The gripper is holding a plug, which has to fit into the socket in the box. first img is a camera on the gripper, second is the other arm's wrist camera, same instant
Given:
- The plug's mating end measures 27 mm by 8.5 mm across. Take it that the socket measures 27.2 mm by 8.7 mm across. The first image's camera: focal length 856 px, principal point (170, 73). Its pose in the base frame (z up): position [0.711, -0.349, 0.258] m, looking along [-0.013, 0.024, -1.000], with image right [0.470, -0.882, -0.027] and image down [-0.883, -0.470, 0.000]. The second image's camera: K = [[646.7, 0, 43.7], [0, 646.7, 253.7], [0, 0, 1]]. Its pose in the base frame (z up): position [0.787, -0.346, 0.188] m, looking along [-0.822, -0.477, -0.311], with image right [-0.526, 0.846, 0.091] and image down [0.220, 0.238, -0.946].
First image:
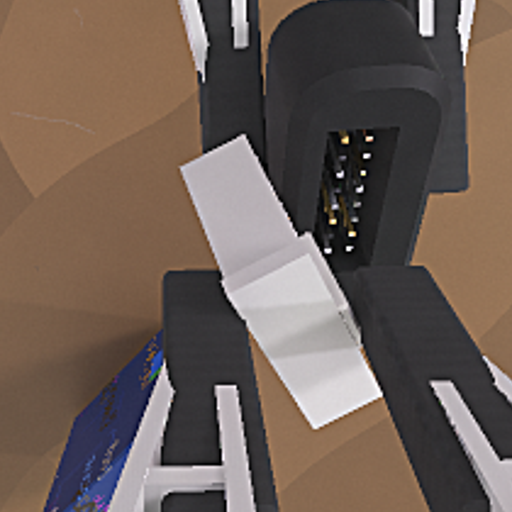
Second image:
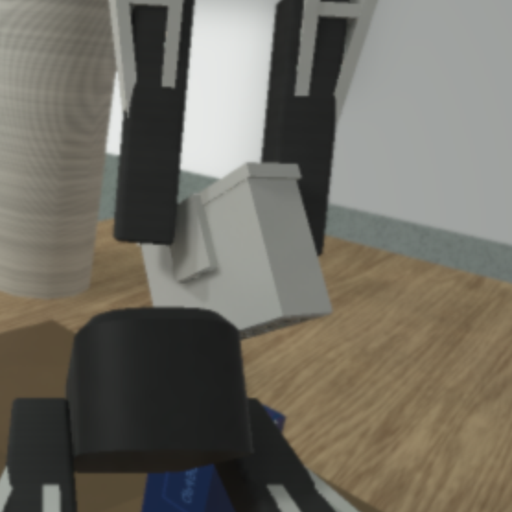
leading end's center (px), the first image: (250, 218)
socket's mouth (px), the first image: (350, 206)
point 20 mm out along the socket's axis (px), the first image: (396, 341)
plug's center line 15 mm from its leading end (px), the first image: (292, 308)
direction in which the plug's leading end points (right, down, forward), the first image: [-0.24, -0.54, 0.81]
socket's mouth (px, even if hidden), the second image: (147, 346)
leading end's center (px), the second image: (239, 337)
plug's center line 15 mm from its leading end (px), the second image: (216, 238)
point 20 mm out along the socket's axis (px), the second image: (140, 219)
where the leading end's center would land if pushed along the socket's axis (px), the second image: (240, 345)
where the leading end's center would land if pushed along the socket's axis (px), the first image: (249, 211)

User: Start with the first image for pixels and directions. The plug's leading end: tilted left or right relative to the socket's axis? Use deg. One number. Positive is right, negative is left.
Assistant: -10

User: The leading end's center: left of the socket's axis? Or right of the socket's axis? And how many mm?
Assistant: 12.6 mm left

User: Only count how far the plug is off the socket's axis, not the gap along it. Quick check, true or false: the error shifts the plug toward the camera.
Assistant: True

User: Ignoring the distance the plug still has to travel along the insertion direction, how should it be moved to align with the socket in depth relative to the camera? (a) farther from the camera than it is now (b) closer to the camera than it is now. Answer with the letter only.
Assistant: a

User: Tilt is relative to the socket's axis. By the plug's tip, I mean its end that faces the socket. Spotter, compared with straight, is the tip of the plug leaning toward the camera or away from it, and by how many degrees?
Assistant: Away from the camera, 3°

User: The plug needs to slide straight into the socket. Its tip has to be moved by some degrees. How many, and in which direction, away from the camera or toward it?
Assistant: 3 degrees, toward the camera.

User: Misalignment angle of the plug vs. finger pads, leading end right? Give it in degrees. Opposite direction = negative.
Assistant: -13

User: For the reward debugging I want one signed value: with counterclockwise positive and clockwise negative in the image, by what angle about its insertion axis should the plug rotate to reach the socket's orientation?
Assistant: -23°

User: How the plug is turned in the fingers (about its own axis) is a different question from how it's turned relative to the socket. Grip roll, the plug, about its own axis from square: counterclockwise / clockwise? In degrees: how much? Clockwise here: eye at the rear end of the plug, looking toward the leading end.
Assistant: 23° counterclockwise
